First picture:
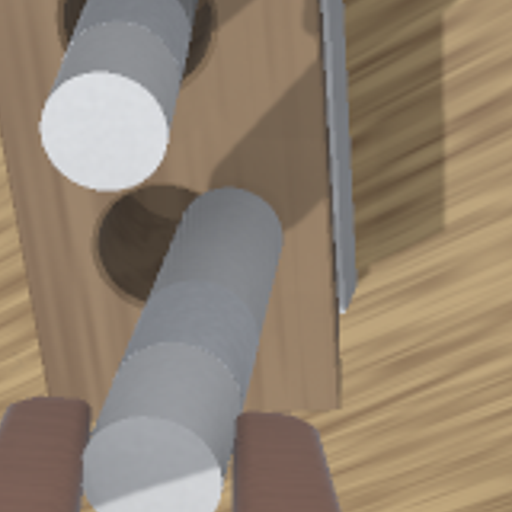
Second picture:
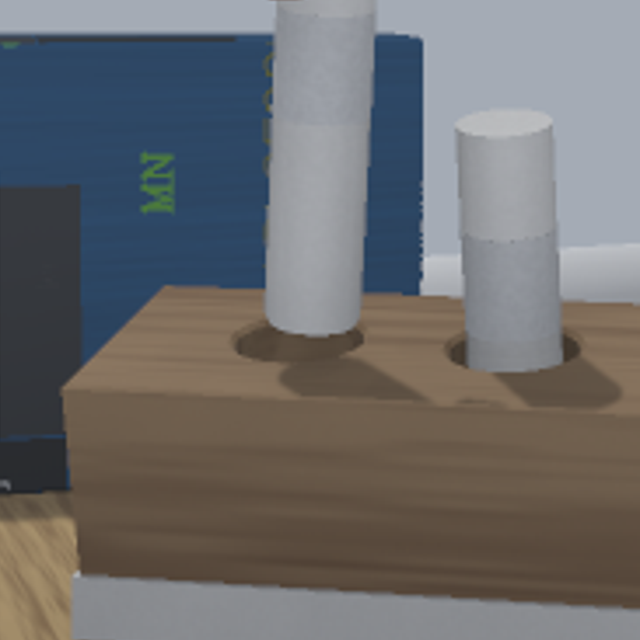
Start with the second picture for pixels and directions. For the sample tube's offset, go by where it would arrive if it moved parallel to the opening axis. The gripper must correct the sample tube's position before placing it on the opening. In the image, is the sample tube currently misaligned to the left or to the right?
To the right
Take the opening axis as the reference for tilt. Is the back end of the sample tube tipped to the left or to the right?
right
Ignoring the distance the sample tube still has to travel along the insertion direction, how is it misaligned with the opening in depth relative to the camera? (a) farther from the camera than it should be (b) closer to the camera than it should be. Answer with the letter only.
b
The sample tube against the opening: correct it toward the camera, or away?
away
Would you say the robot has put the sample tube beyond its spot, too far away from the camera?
No
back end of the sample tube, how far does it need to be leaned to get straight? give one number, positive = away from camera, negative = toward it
-2°
